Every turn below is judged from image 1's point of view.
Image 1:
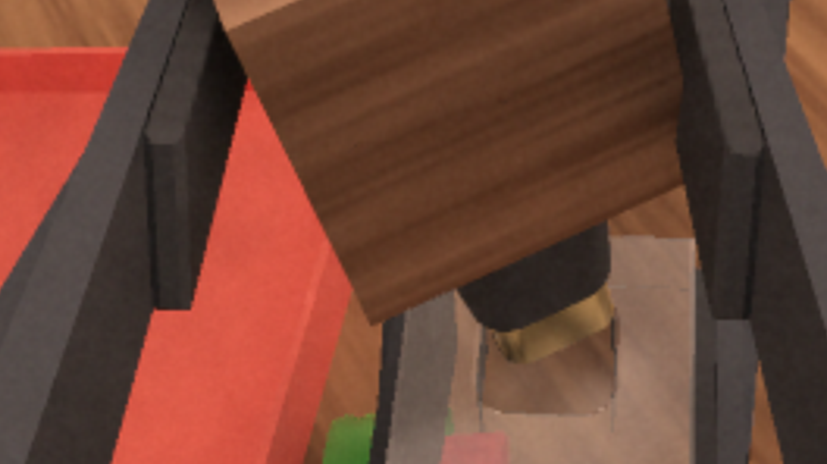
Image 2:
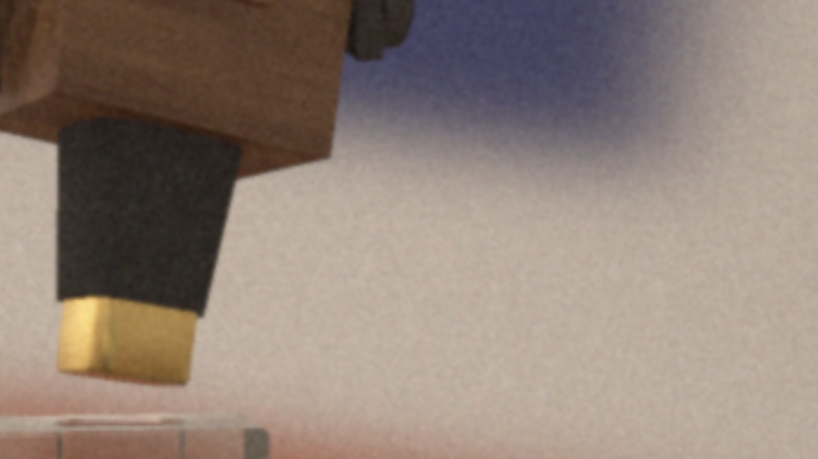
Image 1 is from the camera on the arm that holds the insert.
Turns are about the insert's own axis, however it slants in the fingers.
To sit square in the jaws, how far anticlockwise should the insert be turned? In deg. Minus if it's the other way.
-21.3
